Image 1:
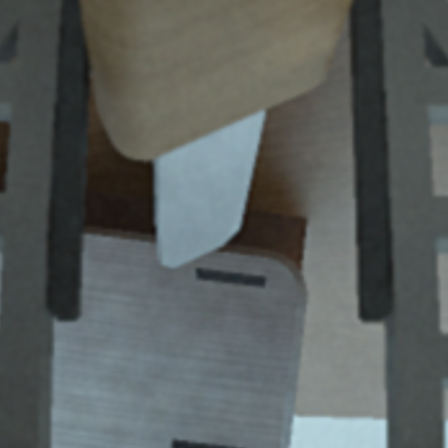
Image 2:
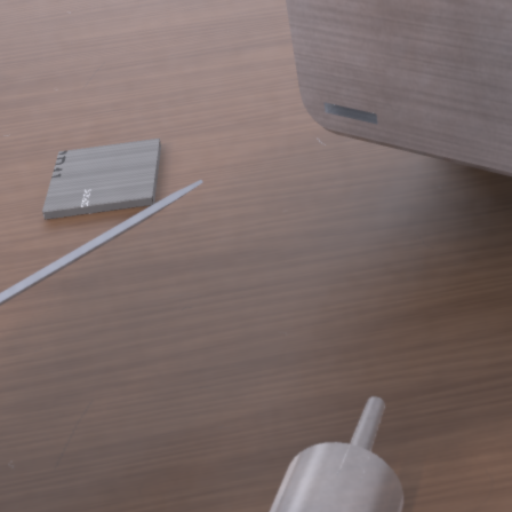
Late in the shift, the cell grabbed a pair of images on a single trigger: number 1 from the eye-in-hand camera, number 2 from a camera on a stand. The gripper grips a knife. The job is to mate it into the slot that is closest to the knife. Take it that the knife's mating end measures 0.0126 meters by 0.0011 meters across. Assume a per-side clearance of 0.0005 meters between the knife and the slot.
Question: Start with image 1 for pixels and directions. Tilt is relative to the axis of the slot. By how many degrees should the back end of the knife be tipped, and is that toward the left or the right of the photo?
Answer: 2°, toward the left.
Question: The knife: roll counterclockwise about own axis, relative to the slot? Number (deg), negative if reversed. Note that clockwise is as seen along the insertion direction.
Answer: 33
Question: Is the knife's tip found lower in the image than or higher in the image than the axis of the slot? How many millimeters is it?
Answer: 5.2 mm lower
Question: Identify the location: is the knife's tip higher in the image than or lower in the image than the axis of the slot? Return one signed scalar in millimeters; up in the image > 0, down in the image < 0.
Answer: -5.2
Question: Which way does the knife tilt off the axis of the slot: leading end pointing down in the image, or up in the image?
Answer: Down
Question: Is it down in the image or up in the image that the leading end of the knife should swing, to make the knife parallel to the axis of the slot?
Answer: Up
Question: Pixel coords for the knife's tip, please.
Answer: [197, 255]
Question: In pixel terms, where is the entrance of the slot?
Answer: [230, 277]
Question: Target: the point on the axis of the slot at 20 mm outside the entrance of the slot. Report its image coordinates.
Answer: [231, 257]
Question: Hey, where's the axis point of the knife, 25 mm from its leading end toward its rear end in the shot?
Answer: [201, 212]
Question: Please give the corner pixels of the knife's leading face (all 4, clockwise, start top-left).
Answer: [171, 264], [221, 242], [223, 245], [173, 268]
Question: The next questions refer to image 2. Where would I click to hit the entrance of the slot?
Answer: [350, 113]
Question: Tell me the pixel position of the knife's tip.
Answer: [191, 188]
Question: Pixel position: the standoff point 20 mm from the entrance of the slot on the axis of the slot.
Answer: [282, 152]
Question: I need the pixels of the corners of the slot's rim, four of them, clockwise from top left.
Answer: [323, 102], [376, 113], [377, 124], [325, 112]
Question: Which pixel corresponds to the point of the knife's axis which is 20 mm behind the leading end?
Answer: [100, 241]
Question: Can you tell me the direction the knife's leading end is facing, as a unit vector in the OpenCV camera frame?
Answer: [0.62, -0.50, 0.60]
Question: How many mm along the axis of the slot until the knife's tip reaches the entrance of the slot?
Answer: 47.0 mm
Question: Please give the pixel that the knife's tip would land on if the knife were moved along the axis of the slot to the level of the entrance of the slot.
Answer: [364, 89]
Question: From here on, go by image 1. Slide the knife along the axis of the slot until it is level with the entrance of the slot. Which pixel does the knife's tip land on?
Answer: [203, 304]
